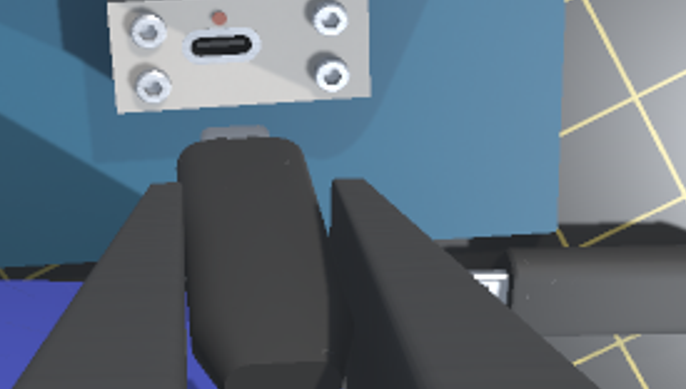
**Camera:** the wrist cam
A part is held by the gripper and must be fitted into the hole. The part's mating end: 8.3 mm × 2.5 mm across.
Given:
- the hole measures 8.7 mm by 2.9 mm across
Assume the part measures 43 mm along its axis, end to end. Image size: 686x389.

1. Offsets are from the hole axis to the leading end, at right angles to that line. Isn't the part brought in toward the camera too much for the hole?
No
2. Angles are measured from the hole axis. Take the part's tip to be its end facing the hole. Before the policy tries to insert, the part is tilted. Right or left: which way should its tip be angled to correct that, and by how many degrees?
Right, 2 degrees
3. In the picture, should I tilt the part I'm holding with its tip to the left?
No
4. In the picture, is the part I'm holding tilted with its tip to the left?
Yes
